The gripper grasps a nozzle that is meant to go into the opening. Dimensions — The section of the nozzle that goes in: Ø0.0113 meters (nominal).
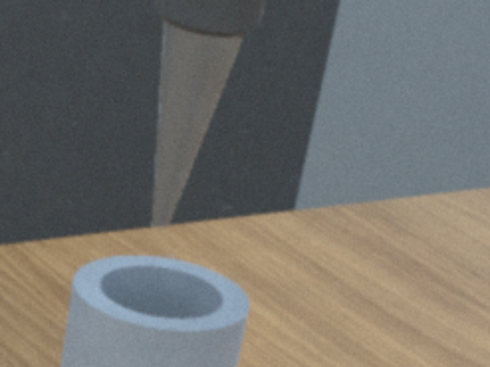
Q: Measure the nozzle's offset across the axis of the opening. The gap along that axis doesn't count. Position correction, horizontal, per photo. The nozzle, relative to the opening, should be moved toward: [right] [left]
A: Right

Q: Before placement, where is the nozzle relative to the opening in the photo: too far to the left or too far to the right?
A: It's too far to the left.

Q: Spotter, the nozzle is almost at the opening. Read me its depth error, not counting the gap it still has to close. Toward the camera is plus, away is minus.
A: +4.1 mm

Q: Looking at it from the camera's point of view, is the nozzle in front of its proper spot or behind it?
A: front

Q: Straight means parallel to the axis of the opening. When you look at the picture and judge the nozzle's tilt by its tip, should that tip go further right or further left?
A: The tip should go further right.

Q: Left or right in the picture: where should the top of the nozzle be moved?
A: Left

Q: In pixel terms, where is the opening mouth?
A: (161, 291)

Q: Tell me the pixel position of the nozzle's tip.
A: (159, 226)

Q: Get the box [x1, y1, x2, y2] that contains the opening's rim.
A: [99, 266, 223, 318]

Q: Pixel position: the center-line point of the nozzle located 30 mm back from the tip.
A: (203, 27)

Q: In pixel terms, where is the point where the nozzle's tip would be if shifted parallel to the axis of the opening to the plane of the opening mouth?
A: (146, 300)

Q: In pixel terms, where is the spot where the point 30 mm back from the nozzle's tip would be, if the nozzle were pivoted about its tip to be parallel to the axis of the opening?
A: (194, 22)
